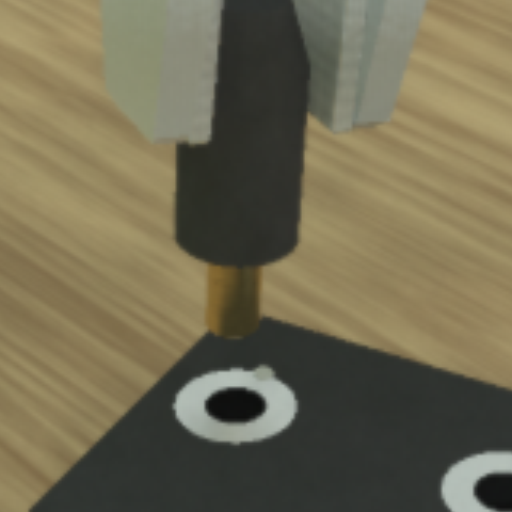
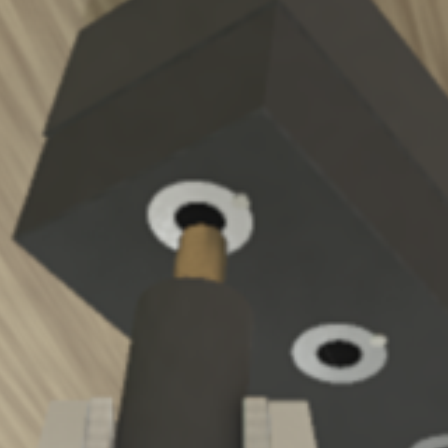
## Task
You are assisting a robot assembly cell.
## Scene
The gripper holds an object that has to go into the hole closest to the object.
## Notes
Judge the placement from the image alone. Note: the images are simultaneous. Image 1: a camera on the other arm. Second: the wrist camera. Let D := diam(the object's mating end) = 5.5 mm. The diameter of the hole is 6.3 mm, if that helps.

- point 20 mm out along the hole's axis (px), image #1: [236, 235]
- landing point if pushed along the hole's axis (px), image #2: [210, 196]
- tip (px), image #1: [232, 328]
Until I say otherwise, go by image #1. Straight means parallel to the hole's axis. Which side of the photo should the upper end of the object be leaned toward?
The left.
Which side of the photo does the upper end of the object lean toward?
The right.
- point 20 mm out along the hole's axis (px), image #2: [175, 354]
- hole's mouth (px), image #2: [200, 219]
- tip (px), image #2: [203, 237]
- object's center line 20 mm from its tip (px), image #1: [240, 153]
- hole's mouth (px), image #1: [235, 405]
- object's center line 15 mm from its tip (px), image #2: [190, 345]
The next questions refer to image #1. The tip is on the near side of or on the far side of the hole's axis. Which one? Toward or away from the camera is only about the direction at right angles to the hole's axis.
far side
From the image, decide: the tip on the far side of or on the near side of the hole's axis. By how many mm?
4 mm to the far side
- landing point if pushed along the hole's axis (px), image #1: [232, 381]
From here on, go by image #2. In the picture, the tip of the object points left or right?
left
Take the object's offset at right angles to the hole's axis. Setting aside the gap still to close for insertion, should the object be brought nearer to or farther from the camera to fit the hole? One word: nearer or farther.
farther
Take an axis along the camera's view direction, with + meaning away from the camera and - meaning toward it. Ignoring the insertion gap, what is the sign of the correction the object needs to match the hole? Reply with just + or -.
+
